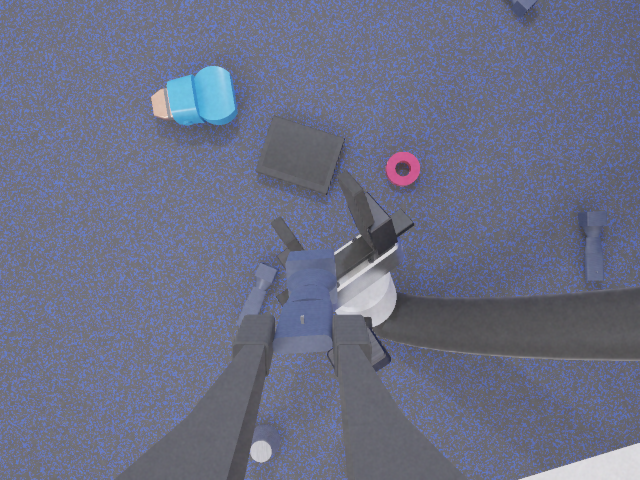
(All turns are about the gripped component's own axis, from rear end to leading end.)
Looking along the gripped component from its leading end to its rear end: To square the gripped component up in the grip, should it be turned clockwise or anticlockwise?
anticlockwise
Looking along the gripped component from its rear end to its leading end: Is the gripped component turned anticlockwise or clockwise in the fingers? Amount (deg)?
5 deg anticlockwise
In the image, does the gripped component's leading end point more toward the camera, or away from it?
away
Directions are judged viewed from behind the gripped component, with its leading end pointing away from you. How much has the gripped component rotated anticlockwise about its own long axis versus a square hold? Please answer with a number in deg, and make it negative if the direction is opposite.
+5
